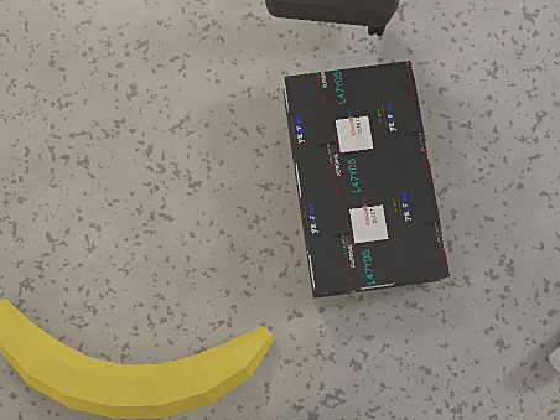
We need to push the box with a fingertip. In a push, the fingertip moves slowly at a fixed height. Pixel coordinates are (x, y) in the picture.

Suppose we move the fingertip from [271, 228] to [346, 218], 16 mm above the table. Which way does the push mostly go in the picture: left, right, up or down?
right

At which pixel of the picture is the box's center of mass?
[362, 179]

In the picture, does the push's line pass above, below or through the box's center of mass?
Below it

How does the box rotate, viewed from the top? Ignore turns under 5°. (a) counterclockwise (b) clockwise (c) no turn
a
